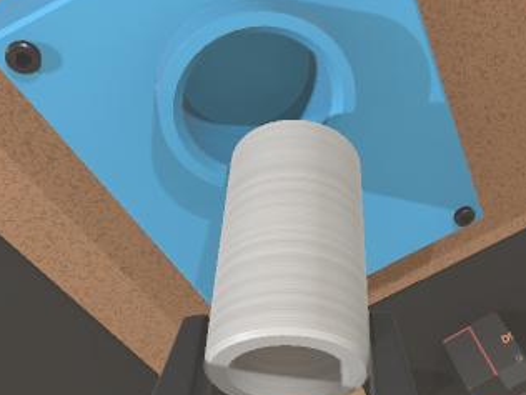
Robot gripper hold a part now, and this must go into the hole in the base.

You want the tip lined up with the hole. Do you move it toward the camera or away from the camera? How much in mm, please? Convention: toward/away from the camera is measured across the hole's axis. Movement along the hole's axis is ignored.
13.6 mm toward
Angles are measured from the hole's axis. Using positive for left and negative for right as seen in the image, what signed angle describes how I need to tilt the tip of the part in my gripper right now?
17°
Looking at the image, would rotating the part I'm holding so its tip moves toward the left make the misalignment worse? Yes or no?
No
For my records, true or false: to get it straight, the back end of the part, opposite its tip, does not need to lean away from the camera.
True
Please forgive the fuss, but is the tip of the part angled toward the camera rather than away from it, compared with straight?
Yes
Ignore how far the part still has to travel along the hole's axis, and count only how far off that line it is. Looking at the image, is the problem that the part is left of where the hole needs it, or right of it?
It's right of it.
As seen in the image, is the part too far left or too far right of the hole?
Too far right
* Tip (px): x=296, y=169
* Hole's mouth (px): x=261, y=110
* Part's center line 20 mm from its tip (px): x=293, y=243
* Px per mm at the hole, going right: 4.9
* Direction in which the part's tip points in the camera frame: [-0.02, -0.77, 0.64]
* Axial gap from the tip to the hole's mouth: 4.4 mm
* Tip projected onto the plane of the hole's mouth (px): x=291, y=158
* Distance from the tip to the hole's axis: 13.8 mm
